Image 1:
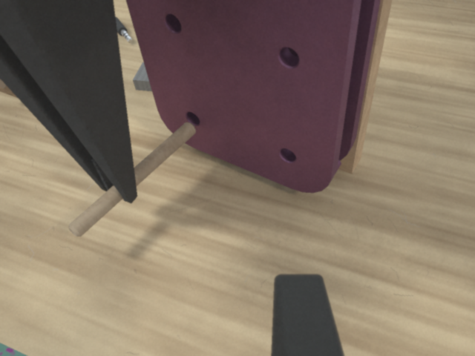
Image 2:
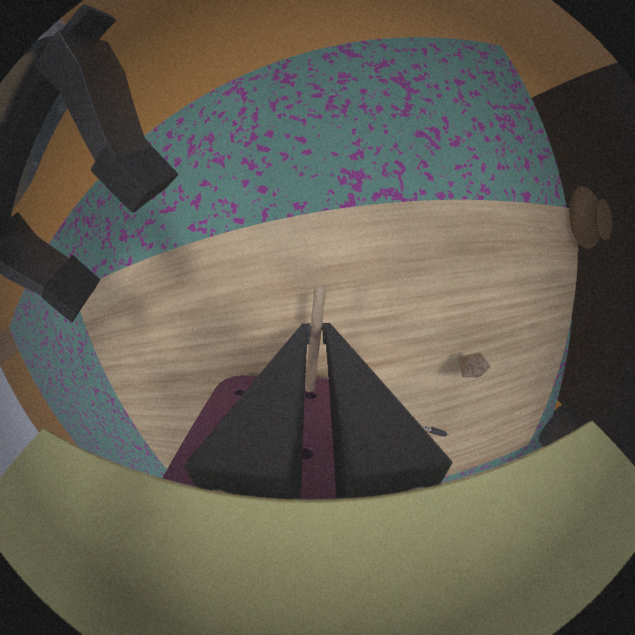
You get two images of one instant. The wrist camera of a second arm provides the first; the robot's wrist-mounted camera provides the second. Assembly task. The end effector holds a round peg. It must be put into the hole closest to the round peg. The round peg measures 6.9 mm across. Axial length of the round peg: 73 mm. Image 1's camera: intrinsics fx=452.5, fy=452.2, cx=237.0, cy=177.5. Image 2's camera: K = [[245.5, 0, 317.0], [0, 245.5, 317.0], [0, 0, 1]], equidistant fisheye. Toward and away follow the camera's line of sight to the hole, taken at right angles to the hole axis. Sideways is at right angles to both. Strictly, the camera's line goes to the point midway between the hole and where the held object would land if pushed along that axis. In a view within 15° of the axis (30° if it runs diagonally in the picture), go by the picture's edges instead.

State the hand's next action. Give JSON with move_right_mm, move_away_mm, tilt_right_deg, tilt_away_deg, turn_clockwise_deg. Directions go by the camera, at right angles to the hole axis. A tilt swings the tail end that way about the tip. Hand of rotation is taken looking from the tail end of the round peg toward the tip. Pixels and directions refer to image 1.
{"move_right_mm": -2.2, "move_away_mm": -1.4, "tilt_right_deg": 5, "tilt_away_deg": -4, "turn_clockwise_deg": 0}
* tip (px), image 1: [191, 126]
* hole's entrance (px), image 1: [192, 118]
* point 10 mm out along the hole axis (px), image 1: [180, 132]
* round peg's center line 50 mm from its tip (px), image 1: [115, 194]
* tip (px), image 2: [309, 390]
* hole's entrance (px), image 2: [310, 395]
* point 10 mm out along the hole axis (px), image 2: [310, 383]
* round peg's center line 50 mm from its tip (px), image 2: [316, 323]
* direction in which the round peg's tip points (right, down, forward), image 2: [-0.10, 0.93, 0.34]
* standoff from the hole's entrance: 3 mm
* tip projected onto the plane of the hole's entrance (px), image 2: [309, 393]
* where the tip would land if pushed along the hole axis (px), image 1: [195, 123]
